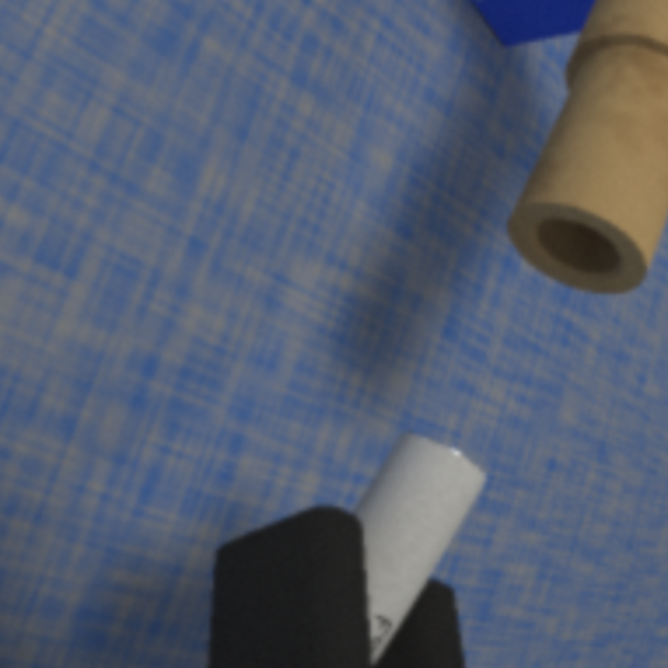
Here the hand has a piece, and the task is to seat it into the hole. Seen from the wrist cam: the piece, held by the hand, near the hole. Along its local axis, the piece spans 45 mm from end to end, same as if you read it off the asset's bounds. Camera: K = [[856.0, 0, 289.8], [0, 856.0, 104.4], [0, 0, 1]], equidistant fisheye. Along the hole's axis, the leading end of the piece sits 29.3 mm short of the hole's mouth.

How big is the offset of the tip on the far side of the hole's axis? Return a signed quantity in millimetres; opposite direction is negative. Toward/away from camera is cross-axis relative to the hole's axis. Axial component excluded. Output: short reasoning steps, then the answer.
Tip at (444, 454), hole at (575, 250)
Gap along the axis ≈ 29.3 mm
Pushed straight in, it lands at (551, 241)
Its miss has a component of 1.1 px away from the camera
Scale that way ≈ 4.18 px/mm
Offset = 1.1 / 4.18 = 0.3 mm
=> 0.3
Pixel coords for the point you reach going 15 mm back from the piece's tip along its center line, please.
(371, 574)
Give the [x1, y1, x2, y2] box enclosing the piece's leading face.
[403, 430, 485, 477]
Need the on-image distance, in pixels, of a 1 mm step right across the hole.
8.2
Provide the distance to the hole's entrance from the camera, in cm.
10.5 cm
